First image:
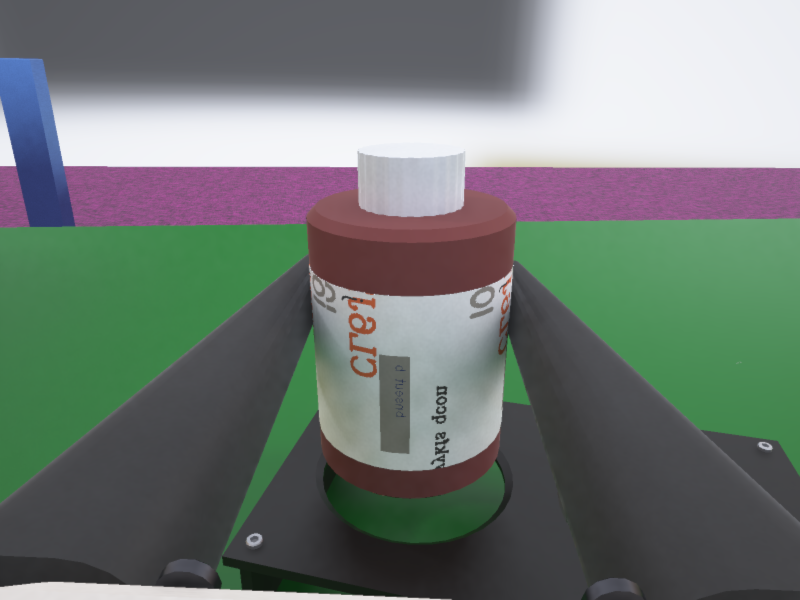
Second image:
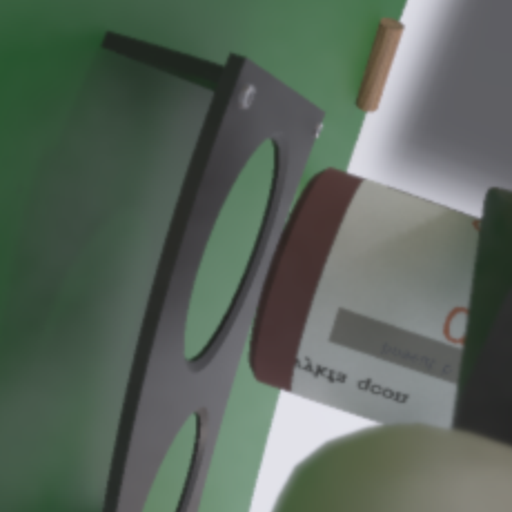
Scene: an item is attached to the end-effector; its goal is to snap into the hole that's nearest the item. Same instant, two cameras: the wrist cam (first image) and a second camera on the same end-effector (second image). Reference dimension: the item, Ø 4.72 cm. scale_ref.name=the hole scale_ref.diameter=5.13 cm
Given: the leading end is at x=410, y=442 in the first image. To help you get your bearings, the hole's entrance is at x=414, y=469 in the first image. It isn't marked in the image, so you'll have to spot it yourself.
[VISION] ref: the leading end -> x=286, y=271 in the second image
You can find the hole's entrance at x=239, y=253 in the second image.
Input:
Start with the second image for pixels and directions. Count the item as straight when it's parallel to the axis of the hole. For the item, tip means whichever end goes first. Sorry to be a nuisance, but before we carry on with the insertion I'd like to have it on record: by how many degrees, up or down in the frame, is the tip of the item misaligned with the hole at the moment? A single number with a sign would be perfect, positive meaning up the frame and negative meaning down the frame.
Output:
-2°

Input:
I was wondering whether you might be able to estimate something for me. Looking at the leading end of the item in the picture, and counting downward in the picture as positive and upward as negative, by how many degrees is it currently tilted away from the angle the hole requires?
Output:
+2°

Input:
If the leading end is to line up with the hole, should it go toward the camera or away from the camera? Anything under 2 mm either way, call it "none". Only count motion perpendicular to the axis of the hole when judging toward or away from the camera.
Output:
Away
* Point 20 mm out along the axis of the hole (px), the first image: x=416, y=408
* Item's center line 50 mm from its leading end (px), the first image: x=410, y=266
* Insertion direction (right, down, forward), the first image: [-0.03, 0.92, 0.38]
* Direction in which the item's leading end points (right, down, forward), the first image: [0.00, 0.92, 0.38]
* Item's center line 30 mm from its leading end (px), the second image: x=421, y=317
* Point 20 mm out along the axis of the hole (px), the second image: x=324, y=285
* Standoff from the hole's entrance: 1.18 cm
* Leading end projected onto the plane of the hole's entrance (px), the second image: x=235, y=252
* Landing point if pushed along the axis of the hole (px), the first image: x=408, y=478

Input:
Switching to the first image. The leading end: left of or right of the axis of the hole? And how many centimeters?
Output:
Left, 0.14 cm

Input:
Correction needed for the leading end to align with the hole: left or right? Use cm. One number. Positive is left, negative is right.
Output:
-0.14
